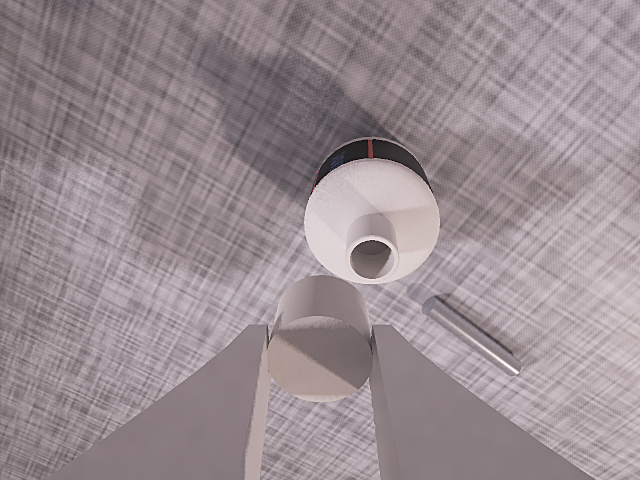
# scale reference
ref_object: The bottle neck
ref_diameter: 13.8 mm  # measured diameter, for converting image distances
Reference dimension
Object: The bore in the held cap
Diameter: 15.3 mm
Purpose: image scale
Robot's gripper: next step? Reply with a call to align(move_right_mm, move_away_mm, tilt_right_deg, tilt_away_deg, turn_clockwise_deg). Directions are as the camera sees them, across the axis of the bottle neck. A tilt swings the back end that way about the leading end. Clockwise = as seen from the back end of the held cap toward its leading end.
align(10.5, -0.1, -2, 3, 0)

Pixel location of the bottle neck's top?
(372, 260)

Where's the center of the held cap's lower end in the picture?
(322, 314)

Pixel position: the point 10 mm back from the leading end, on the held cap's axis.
(320, 344)

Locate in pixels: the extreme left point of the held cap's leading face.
(277, 312)

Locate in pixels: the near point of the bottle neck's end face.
(374, 235)

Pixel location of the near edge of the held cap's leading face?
(323, 274)

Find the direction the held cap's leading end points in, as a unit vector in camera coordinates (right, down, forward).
[0.05, -0.40, 0.92]

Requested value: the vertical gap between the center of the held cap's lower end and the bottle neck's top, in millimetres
24.3

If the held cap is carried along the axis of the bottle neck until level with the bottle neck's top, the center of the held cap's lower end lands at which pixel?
(330, 257)

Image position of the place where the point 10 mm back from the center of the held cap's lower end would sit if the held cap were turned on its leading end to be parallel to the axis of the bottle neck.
(318, 346)

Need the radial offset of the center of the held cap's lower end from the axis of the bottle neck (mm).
10.5
